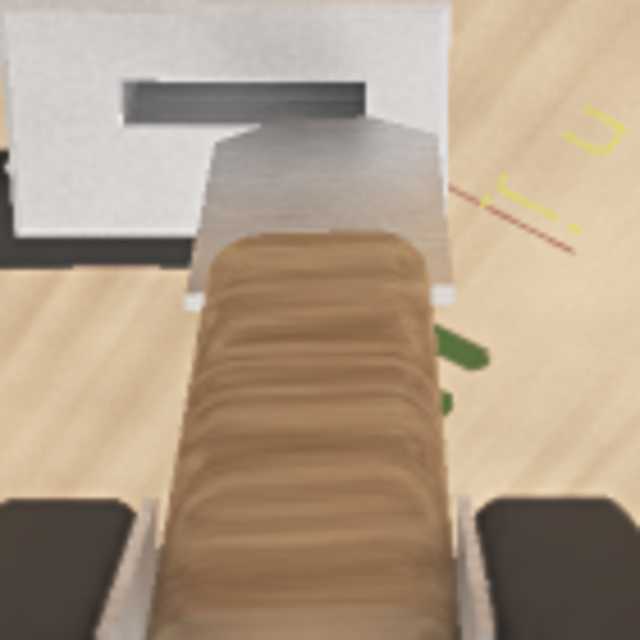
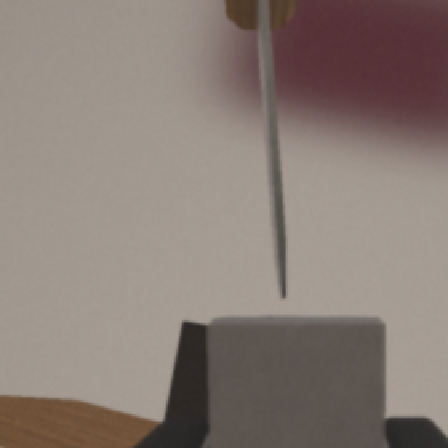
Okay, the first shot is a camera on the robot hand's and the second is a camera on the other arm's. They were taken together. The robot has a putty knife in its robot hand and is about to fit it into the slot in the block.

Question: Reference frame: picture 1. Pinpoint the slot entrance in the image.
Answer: [243, 104]

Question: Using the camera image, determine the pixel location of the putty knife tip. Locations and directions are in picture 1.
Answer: [327, 122]

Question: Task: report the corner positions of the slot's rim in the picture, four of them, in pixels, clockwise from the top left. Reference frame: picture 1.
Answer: [120, 82], [365, 83], [365, 127], [122, 126]

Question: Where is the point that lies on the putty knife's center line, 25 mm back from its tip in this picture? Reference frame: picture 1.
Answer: [323, 202]

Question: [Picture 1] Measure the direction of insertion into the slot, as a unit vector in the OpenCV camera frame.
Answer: [0.02, -0.47, 0.88]

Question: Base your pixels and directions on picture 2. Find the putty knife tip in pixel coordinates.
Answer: [283, 298]

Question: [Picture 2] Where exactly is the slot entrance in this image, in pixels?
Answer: [280, 316]

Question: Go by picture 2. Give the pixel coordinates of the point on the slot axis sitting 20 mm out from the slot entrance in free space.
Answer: [278, 195]

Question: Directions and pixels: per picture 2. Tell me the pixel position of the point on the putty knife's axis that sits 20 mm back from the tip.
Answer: [274, 184]

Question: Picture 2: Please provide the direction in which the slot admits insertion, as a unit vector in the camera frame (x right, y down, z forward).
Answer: [0.01, 0.99, 0.12]

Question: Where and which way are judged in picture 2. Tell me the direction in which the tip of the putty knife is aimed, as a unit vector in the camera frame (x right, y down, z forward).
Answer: [0.07, 0.99, 0.09]

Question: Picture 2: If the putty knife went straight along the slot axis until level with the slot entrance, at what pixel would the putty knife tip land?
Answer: [283, 315]

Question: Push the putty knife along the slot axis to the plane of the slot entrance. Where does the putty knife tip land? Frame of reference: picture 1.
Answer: [328, 111]

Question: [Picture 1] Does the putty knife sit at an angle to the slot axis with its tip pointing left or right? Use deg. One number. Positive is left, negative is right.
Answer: 1

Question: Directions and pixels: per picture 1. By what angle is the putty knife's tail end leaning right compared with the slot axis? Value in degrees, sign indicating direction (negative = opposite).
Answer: 1

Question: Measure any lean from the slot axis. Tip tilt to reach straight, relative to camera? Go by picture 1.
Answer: 4° toward the camera.

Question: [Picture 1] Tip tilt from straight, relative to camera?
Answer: 4° away from the camera.

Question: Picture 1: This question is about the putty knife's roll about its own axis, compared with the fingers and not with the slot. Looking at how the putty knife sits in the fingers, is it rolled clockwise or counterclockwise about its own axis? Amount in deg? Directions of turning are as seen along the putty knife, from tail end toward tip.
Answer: 2° counterclockwise

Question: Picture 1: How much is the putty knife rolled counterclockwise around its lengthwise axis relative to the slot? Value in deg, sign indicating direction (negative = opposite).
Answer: 2

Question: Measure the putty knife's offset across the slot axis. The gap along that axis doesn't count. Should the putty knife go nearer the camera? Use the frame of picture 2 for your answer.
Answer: Yes

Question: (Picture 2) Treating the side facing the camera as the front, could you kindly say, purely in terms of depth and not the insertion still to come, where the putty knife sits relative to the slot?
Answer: Behind it
